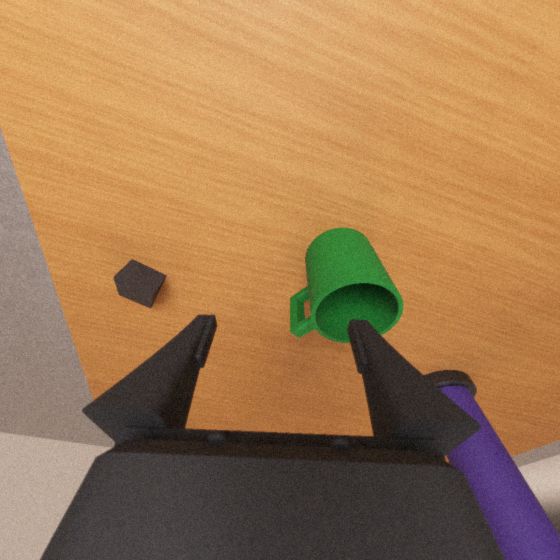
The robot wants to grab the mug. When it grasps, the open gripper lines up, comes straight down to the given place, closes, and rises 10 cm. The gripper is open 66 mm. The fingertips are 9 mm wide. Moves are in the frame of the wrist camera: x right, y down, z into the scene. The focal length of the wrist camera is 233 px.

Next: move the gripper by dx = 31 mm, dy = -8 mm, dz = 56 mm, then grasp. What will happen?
It's held firmly, and lifts cleanly.

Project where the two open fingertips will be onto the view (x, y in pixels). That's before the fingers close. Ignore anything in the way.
(278, 296) and (367, 299)
